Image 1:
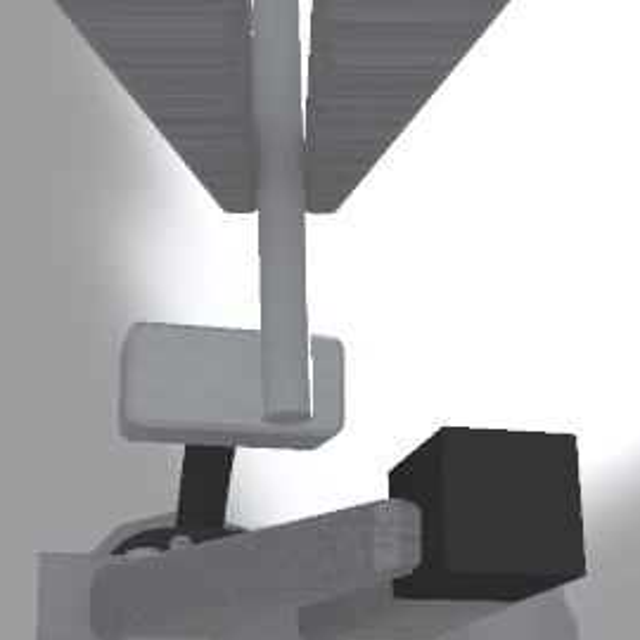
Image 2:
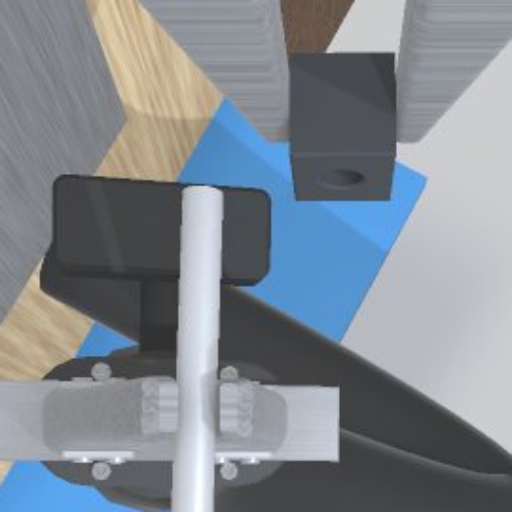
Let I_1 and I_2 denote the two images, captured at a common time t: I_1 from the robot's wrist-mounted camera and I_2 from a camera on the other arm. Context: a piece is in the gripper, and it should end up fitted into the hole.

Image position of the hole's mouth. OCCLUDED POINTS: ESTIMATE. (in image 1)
(475, 451)
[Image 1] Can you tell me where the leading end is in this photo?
(288, 418)
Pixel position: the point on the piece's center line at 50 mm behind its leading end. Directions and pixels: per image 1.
(276, 33)
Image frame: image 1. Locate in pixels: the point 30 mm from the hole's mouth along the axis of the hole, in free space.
(464, 212)
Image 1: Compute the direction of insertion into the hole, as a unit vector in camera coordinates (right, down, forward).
[0.01, 0.98, -0.19]
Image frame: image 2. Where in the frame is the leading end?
(203, 193)
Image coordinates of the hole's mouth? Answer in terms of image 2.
(341, 180)
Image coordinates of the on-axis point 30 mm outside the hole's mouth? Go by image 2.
(341, 367)
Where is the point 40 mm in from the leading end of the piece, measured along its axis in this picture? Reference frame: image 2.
(193, 461)
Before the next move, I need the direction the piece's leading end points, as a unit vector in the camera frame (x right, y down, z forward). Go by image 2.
[0.02, -1.00, 0.09]
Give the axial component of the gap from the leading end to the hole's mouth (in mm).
5 mm
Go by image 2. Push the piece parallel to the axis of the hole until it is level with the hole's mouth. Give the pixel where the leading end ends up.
(203, 160)
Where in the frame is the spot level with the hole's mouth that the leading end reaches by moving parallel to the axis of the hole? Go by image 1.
(288, 459)
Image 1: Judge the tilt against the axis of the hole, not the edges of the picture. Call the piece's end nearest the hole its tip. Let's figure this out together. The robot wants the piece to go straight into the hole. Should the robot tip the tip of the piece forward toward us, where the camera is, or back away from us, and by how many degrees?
Forward toward us, 2 degrees.
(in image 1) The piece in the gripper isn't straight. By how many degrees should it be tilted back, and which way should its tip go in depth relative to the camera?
2°, tip toward the camera
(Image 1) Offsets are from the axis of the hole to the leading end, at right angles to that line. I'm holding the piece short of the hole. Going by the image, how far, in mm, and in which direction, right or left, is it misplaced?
22 mm, left
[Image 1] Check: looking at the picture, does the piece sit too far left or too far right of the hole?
Too far left
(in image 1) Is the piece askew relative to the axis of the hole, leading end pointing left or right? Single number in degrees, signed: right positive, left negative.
1
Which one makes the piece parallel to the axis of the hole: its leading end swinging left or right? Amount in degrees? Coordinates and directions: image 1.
Left, 1°
